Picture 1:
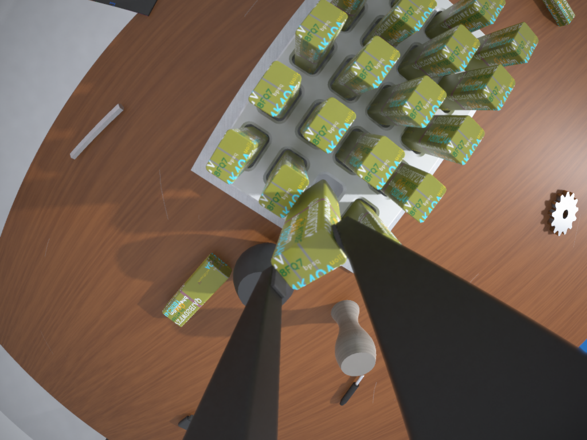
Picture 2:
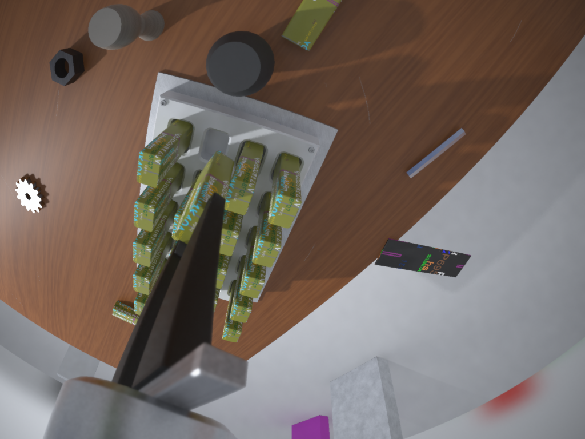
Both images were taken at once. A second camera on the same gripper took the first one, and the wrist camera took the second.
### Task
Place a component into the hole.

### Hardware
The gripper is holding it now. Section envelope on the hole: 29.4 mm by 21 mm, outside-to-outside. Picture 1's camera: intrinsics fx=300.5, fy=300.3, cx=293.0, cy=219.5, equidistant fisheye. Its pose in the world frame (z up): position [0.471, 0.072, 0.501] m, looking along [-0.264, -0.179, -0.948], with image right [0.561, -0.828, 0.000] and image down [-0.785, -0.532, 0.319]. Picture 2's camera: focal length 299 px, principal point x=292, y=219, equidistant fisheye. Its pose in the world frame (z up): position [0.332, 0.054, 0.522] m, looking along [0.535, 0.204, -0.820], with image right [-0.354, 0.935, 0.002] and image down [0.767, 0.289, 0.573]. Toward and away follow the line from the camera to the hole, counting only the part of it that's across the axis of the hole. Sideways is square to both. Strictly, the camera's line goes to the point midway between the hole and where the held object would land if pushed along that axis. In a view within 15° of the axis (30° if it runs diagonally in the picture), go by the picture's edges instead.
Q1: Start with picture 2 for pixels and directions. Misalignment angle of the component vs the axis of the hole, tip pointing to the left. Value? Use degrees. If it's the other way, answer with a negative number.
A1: 3
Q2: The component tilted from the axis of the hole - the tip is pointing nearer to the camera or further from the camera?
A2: Further
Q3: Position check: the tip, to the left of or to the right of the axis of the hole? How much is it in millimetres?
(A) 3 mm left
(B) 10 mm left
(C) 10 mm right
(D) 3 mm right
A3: C
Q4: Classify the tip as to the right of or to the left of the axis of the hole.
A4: Right
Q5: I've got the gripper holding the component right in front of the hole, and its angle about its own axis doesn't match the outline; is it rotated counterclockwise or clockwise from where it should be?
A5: It's rotated 20° clockwise from where it should be.
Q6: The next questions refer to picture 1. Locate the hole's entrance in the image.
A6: x=323, y=195
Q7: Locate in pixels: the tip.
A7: x=315, y=199
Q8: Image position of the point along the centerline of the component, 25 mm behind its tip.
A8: x=313, y=212
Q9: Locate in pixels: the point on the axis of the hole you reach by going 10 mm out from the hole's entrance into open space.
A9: x=324, y=199
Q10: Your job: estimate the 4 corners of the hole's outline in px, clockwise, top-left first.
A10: x=323, y=171, x=346, y=187, x=323, y=219, x=300, y=204
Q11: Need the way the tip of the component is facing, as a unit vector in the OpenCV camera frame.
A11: [0.10, -0.34, 0.94]
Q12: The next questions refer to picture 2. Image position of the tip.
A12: x=217, y=168
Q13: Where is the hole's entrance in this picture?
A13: x=214, y=147
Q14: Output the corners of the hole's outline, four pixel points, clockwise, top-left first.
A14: x=206, y=128, x=230, y=135, x=221, y=165, x=199, y=158
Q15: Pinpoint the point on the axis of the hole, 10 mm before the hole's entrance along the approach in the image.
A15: x=211, y=151
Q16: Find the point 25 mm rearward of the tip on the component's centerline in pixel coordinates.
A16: x=212, y=181
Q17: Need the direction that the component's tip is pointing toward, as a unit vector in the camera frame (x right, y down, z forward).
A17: [-0.09, -0.53, 0.84]
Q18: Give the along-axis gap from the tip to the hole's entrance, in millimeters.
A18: 34
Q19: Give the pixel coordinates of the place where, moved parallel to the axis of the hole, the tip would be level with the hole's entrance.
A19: x=225, y=151
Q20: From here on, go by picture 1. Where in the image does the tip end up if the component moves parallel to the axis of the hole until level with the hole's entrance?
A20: x=311, y=187
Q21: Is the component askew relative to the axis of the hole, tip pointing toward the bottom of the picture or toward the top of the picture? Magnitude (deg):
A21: 1 deg up
